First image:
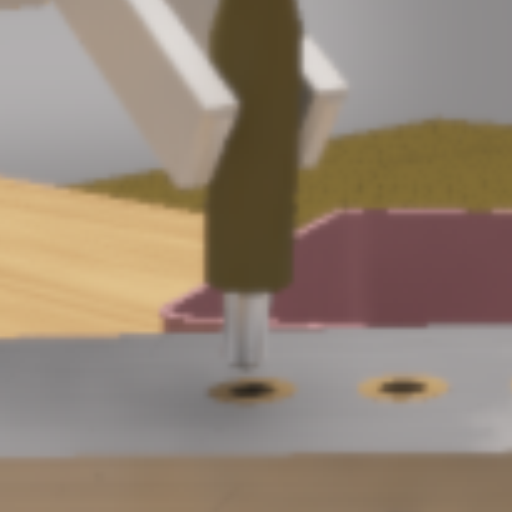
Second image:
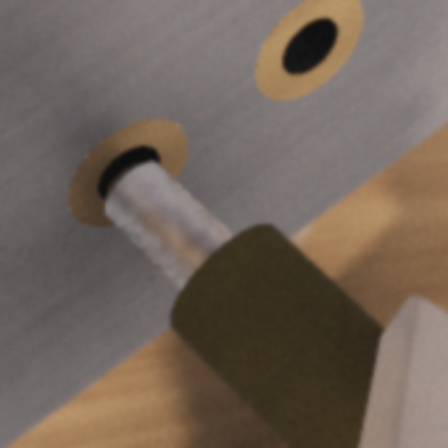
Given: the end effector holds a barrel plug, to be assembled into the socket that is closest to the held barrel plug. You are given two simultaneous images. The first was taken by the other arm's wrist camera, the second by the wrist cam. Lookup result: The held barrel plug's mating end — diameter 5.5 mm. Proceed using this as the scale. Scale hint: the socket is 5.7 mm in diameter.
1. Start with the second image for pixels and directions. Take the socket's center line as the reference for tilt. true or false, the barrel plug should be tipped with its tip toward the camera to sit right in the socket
false

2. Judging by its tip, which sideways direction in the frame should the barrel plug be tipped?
Right

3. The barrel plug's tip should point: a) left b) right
b

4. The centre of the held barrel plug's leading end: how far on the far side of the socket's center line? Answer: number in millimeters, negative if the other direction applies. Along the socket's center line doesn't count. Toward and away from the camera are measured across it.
-3.0

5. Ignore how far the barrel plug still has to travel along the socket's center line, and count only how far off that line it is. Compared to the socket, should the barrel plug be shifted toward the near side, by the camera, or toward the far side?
Toward the far side, 3.0 mm.
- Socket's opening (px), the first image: [252, 390]
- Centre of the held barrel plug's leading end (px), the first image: [244, 362]
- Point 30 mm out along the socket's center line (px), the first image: [238, 143]
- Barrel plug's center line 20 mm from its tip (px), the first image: [250, 207]
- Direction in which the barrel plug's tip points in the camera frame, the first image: [-0.01, 0.93, 0.37]
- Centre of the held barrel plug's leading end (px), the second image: [126, 184]
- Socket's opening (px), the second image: [129, 173]
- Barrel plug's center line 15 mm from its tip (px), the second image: [262, 315]
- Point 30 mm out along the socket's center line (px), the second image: [365, 445]
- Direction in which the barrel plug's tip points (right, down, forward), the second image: [-0.71, -0.66, 0.25]
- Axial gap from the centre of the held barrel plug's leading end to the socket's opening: 2.7 mm
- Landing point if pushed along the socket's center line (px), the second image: [107, 161]
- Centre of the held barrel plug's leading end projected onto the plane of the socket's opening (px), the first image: [245, 383]

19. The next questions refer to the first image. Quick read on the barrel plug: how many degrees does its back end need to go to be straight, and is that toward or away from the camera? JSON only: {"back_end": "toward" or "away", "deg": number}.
{"back_end": "away", "deg": 8}

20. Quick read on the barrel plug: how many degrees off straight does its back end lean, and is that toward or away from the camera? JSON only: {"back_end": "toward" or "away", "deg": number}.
{"back_end": "toward", "deg": 8}
